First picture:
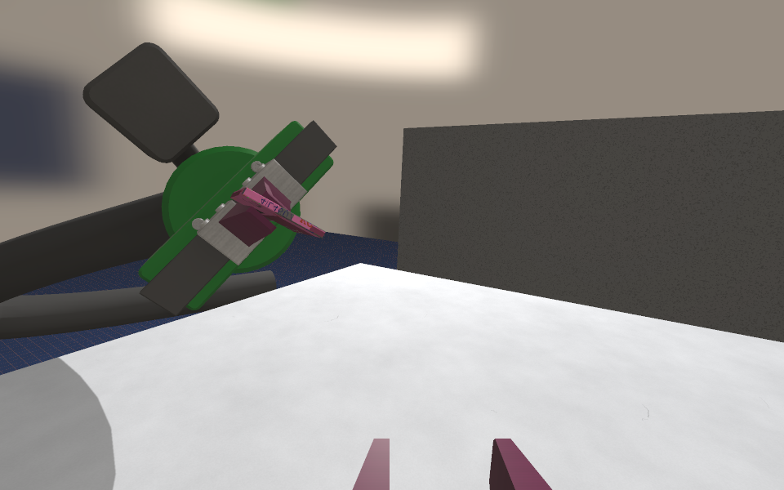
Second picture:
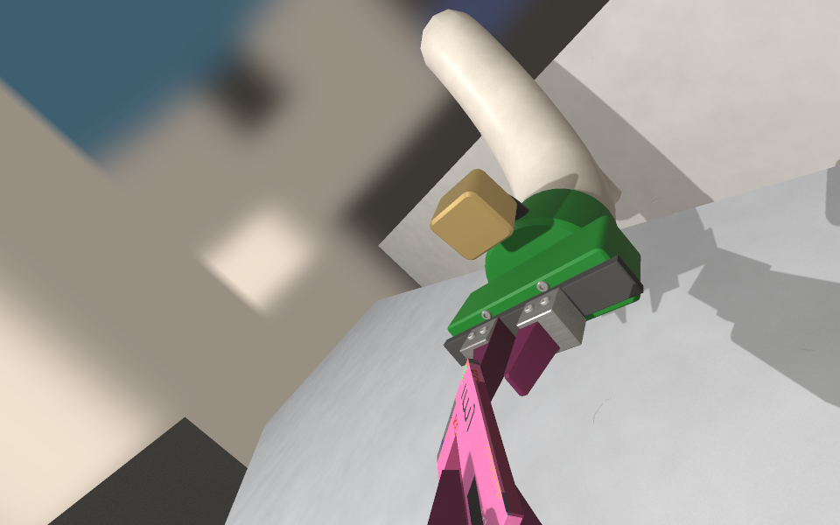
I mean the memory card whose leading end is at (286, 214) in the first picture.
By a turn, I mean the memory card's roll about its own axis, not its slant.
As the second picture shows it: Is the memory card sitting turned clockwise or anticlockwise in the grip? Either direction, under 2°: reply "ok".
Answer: Clockwise
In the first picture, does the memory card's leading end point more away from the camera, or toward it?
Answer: Toward
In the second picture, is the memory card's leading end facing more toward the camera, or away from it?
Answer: Away
